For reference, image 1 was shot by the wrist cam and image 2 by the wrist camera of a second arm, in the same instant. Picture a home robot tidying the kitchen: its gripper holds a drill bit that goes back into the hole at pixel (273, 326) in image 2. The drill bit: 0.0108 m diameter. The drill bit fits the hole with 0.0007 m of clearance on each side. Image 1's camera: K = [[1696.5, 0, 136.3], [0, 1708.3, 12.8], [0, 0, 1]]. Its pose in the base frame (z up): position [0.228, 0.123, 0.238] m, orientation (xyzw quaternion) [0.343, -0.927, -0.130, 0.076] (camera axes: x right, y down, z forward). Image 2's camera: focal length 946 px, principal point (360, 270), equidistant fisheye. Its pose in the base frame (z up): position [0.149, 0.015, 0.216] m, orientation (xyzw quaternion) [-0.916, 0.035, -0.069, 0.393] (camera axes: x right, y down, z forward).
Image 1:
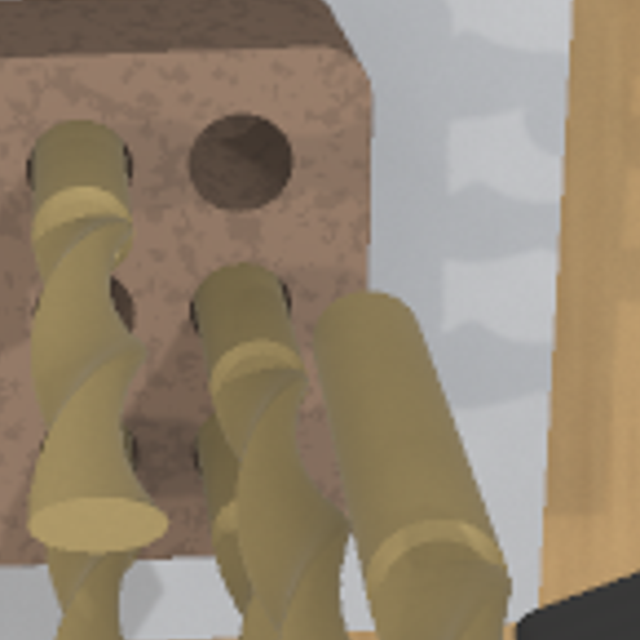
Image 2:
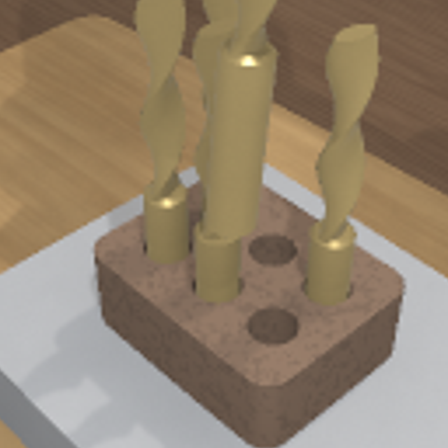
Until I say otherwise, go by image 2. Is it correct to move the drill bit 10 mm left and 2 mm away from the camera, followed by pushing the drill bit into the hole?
Not yet. That move goes the wrong way. Tilt the drill bit's rear end 3° left, pivoting on its leading end. Shift the drill bit 10 mm right and 2 mm away from the camera. Then push it straight in.
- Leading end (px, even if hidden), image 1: (365, 336)
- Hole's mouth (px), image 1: (240, 163)
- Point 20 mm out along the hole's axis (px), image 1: (261, 235)
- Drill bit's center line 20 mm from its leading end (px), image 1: (395, 439)
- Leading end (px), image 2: (230, 224)
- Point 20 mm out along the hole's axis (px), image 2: (276, 263)
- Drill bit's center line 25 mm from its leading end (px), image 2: (240, 124)
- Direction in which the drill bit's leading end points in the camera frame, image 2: [-0.16, 0.73, 0.66]
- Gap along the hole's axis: 33 mm
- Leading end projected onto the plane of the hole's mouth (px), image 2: (230, 332)
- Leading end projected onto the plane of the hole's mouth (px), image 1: (314, 202)
